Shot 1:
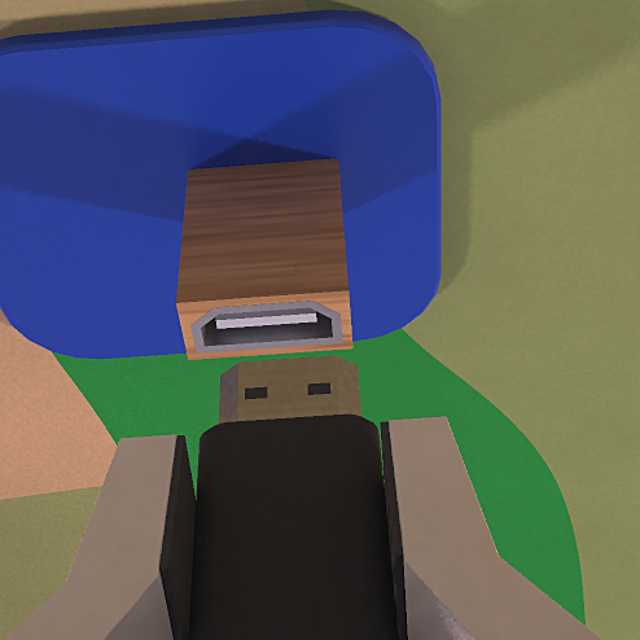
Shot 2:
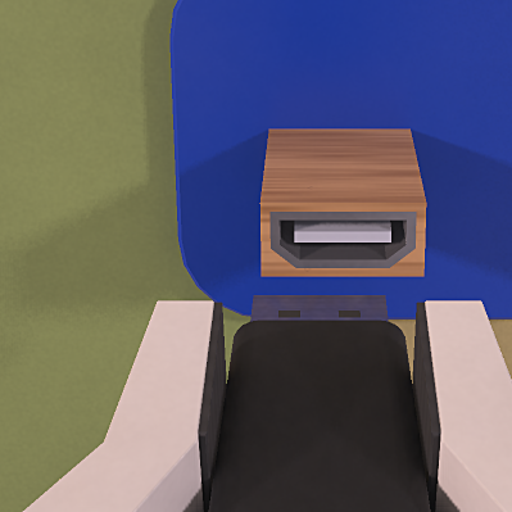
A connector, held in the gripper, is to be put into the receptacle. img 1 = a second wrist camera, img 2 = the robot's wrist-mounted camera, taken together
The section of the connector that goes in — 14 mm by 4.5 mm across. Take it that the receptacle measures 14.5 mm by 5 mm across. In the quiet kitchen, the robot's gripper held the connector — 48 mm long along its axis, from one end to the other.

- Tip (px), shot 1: (289, 371)
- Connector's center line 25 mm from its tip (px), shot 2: (319, 460)
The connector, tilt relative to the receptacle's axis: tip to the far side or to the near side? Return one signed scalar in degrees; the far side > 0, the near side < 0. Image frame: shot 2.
1
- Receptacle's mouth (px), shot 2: (343, 240)
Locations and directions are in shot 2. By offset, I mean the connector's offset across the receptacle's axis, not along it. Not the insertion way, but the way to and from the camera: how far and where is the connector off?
4 mm too far from the camera
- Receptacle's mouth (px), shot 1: (266, 326)
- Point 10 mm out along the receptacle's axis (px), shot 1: (266, 397)
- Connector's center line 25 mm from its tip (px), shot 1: (293, 602)
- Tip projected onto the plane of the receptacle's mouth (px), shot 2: (319, 268)
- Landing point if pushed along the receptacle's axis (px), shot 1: (287, 301)
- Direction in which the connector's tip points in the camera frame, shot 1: [-0.02, -0.65, 0.76]
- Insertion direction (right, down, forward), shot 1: [-0.02, -0.63, 0.77]
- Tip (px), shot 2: (319, 312)
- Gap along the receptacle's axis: 0.010 m
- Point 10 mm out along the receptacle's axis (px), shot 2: (344, 283)
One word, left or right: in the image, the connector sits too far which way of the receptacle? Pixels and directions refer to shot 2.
left
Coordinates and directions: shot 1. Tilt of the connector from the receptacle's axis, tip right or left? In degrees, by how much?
0°
